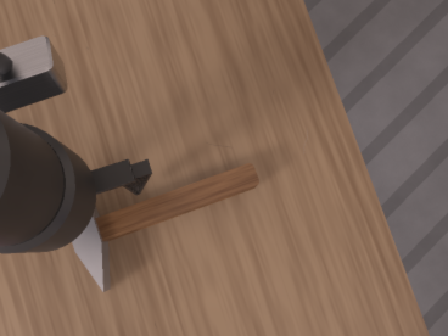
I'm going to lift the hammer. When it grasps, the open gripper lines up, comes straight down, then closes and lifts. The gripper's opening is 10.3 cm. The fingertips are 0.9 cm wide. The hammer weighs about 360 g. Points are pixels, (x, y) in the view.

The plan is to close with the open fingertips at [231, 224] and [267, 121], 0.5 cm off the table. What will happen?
It slips out as the fingers close.
